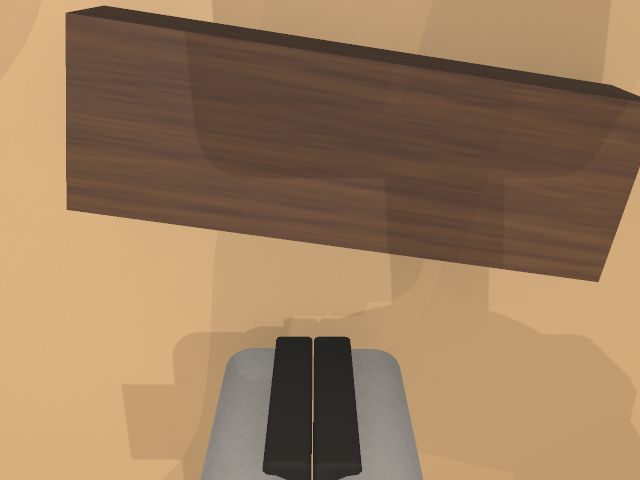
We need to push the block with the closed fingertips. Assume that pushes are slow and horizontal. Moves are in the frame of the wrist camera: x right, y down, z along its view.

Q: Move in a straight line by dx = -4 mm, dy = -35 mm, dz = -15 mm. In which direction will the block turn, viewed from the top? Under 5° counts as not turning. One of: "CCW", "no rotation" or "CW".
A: CW

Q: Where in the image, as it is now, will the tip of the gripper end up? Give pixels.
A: [283, 153]

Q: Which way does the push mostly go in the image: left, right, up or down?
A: up

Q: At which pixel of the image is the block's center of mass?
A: [352, 144]

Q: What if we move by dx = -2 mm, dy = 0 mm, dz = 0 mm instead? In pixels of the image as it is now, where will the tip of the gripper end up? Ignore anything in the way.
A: [304, 367]
